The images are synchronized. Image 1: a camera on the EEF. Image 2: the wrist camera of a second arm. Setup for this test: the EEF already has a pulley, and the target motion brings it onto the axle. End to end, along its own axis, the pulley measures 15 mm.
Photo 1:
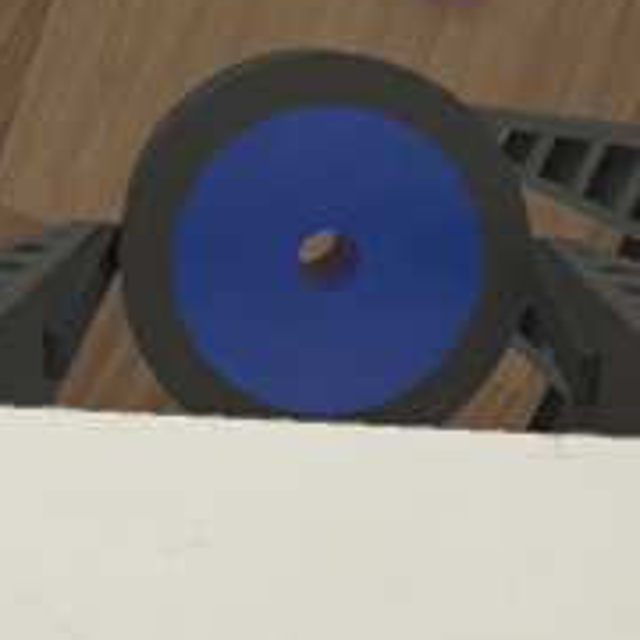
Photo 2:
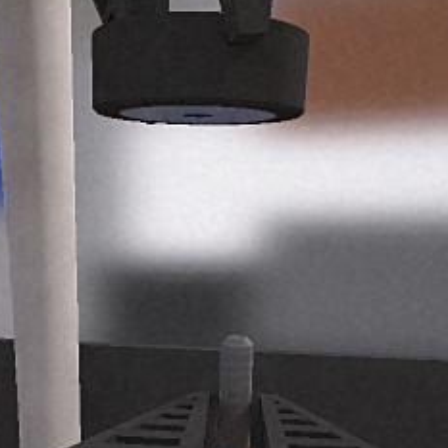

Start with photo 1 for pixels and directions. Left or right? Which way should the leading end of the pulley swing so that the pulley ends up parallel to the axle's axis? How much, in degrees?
Right, 2°
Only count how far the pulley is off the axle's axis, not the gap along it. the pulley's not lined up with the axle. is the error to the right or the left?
to the left
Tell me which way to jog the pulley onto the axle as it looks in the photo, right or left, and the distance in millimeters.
Right, 19.0 millimeters
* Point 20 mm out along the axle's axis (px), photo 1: (411, 177)
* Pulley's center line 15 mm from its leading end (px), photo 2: (199, 42)
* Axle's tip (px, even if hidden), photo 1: (386, 158)
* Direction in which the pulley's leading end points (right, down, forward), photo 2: [-0.02, 0.97, 0.25]
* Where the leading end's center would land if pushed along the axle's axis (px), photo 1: (273, 173)
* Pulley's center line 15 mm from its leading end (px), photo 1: (328, 261)
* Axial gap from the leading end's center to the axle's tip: 47.2 mm
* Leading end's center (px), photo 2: (197, 115)
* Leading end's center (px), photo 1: (307, 233)
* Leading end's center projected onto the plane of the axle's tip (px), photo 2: (194, 321)
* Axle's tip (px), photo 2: (237, 337)
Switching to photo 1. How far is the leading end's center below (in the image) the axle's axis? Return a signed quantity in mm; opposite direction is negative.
2.4
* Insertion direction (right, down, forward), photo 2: [-0.01, 0.98, 0.21]
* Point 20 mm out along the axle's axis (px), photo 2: (240, 242)
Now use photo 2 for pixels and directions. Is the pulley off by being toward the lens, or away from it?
Away from the lens, 16.6 mm.
